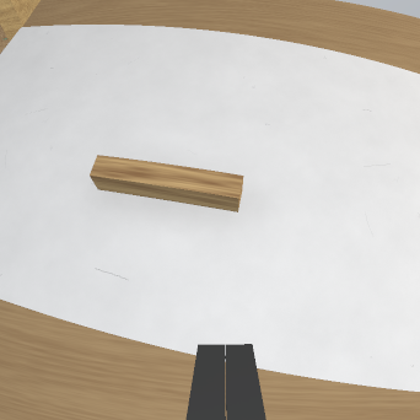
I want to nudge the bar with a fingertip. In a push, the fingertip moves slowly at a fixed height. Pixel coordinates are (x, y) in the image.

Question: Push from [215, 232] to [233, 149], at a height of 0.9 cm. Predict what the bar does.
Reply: It slides, and turns counterclockwise by about 40° (seen from above).

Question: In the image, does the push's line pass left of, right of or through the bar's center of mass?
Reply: Right of it
